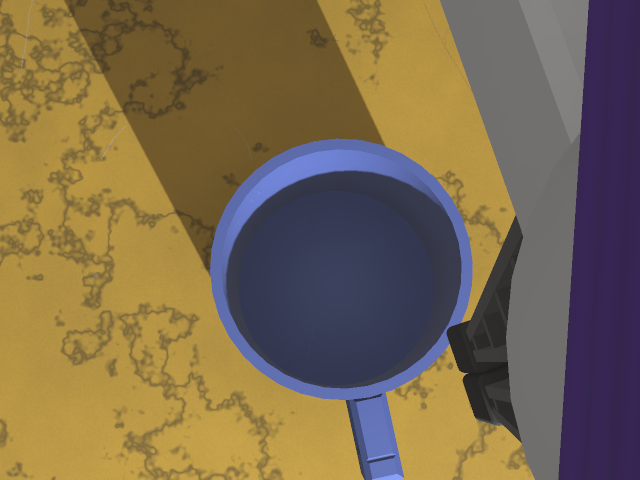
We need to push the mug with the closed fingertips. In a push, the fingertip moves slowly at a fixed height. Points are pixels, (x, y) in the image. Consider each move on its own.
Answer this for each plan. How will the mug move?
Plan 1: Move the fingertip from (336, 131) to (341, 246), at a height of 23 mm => It slides along with almost no turn.
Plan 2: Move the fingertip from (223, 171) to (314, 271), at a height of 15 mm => It slides along with almost no turn.
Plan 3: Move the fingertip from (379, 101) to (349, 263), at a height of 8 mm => It slides along with almost no turn.
